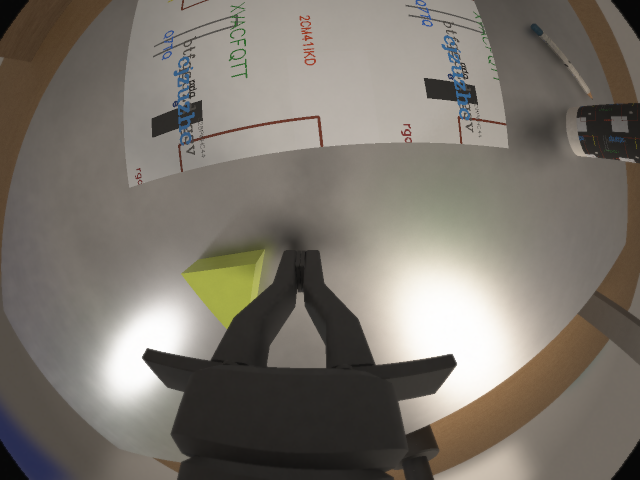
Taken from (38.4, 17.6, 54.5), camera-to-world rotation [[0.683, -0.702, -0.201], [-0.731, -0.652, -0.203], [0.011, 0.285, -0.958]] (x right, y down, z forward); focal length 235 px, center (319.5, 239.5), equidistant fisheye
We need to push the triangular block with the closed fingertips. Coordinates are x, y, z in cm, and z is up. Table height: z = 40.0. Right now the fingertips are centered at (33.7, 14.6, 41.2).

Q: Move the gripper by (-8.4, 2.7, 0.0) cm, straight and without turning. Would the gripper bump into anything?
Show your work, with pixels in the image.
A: Path of the gripper's tip: (302, 263) to (202, 314)
Height above the table: 1.2 cm to 1.2 cm
After 1.9 cm, a finger hits the triangular block at (252, 278).
Answer: Yes
